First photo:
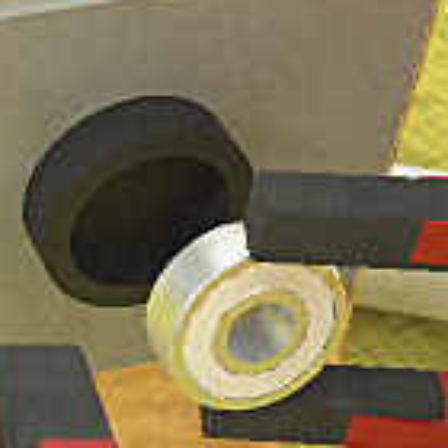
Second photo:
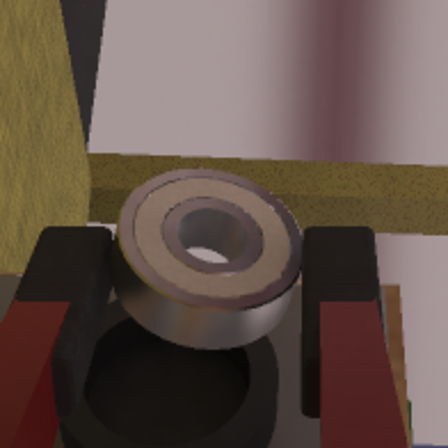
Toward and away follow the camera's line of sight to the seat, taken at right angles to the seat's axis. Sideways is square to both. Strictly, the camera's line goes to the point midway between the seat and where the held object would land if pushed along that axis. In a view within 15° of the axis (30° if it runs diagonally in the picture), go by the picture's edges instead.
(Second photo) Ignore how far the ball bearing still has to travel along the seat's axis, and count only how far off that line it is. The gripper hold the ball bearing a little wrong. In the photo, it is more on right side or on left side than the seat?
Right side
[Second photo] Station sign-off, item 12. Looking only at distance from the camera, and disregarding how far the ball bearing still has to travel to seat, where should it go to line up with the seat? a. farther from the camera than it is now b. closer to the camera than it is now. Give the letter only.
a
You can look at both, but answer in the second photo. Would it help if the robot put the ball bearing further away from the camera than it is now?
Yes
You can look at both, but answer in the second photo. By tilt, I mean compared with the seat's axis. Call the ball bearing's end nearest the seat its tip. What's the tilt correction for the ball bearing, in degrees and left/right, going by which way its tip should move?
11.3° right
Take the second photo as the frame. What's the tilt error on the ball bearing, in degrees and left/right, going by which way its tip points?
11.3° left
